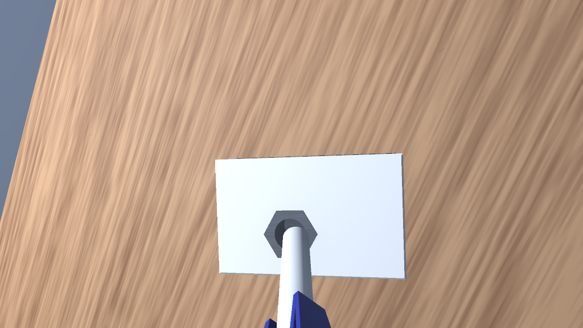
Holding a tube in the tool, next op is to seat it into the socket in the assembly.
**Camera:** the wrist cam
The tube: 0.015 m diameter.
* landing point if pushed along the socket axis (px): [296, 237]
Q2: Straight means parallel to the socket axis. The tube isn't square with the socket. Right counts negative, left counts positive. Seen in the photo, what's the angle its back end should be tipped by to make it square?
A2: 10°
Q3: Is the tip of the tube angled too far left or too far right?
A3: Too far left
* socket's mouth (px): [290, 234]
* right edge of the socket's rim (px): [305, 235]
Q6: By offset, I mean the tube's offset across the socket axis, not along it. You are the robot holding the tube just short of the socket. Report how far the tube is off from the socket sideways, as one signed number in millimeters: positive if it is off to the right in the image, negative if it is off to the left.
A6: +4 mm
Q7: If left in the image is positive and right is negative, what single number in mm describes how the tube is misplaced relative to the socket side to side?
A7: -4 mm
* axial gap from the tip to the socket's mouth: 3 mm
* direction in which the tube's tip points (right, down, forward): [0.01, -0.31, 0.95]
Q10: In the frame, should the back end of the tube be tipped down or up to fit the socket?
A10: up
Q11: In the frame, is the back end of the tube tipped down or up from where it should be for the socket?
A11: down
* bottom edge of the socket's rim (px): [290, 250]
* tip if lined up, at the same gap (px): [289, 235]
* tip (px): [295, 238]
